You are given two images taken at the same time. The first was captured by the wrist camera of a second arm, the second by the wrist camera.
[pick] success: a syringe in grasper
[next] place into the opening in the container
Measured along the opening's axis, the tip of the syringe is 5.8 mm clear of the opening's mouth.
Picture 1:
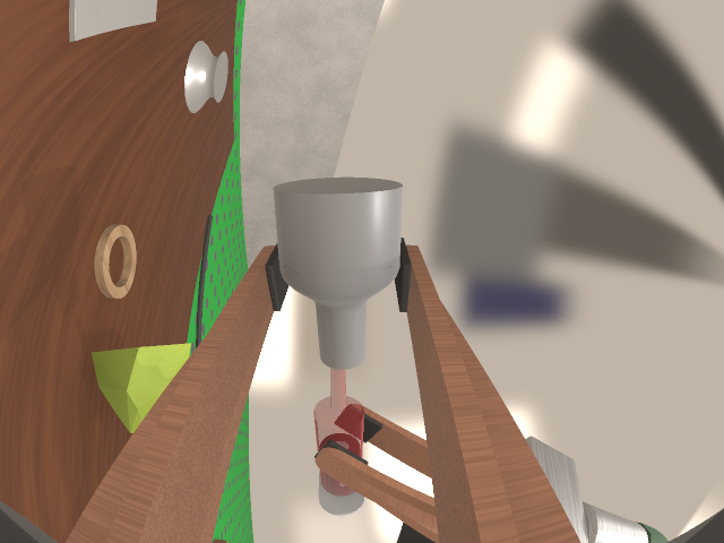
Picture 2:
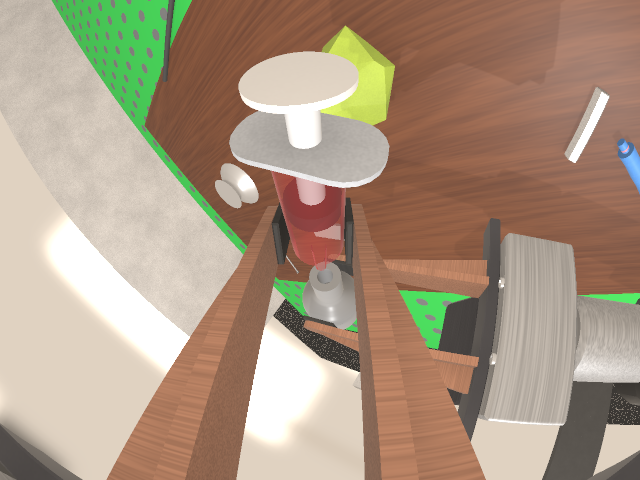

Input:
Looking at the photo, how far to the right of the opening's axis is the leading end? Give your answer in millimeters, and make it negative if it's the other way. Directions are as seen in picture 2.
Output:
-0.4
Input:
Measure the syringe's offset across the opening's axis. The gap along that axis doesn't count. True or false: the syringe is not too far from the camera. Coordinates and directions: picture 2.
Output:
False
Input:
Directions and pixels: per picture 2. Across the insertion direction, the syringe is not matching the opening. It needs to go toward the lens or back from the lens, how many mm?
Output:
Toward the lens, 2.4 mm.
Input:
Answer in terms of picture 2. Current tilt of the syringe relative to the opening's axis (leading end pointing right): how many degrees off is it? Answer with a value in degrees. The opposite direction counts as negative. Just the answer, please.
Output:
-4
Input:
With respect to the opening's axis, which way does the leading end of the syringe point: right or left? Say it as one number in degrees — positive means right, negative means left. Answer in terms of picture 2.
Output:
-4
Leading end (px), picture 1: (338, 366)
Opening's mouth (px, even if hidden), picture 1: (343, 354)
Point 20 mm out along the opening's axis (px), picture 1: (345, 401)
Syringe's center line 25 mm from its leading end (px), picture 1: (339, 421)
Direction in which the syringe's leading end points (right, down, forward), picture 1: [0.02, -0.94, -0.33]
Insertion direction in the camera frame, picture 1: [0.00, -0.92, -0.39]
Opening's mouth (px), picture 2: (325, 276)
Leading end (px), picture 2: (321, 265)
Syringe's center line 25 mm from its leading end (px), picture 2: (317, 234)
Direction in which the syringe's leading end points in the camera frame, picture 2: [0.05, 0.48, 0.87]
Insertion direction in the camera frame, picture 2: [0.12, 0.48, 0.87]
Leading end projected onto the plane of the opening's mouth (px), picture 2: (322, 271)
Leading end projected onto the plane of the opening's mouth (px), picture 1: (337, 351)
